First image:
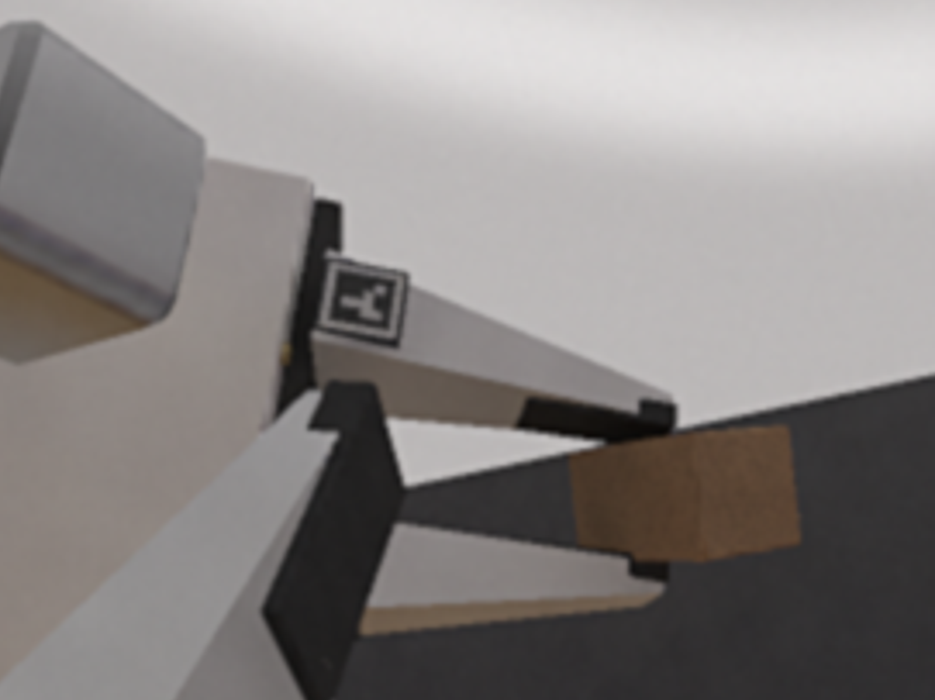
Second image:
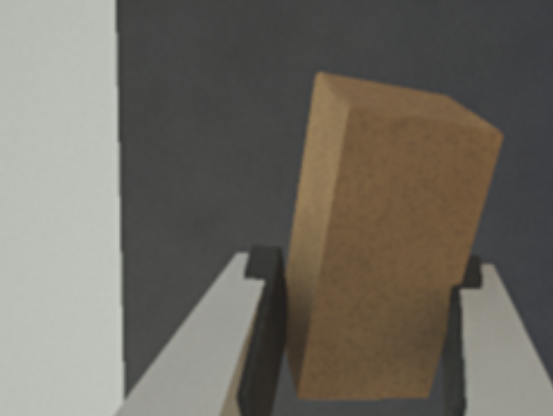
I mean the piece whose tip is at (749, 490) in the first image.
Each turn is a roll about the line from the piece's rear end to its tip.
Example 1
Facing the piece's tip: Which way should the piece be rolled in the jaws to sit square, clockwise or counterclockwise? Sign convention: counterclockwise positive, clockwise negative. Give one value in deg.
-18
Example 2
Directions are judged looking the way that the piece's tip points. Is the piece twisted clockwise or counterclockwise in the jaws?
Clockwise
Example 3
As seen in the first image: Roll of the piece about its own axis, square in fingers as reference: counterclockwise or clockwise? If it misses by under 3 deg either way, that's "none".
Counterclockwise
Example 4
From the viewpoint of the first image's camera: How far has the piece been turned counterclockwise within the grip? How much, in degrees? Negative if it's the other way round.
18
